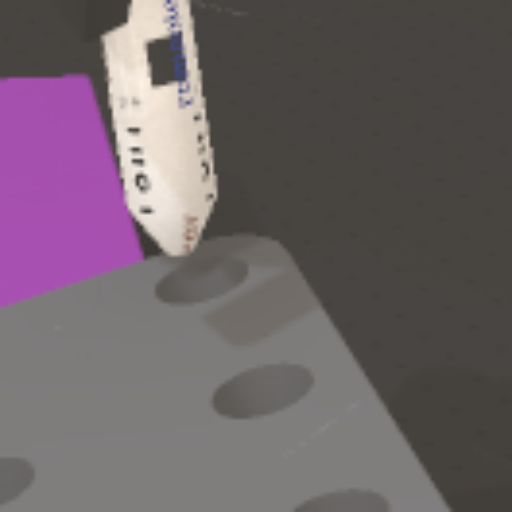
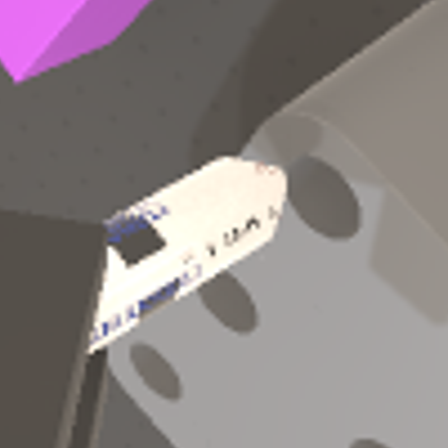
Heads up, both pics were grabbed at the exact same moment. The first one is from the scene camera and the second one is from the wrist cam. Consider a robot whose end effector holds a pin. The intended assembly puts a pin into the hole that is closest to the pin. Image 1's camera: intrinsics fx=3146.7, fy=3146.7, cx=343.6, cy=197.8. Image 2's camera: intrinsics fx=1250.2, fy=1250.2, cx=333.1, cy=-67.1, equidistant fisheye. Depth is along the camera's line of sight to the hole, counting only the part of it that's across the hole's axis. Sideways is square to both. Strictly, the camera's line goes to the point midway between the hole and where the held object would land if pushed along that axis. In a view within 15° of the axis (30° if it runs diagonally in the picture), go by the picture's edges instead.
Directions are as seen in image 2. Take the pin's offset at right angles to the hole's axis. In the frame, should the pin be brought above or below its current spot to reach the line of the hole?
Below
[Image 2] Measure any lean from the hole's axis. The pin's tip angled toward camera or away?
away
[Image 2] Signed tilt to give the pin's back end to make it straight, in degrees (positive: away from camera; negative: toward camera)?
+7°
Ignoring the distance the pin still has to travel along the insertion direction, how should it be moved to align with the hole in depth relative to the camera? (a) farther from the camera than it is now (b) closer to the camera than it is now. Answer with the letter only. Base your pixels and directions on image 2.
b
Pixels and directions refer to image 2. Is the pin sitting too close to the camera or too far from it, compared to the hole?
Too far
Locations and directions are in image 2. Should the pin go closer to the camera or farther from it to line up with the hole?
Closer
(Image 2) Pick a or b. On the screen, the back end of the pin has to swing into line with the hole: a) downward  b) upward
a
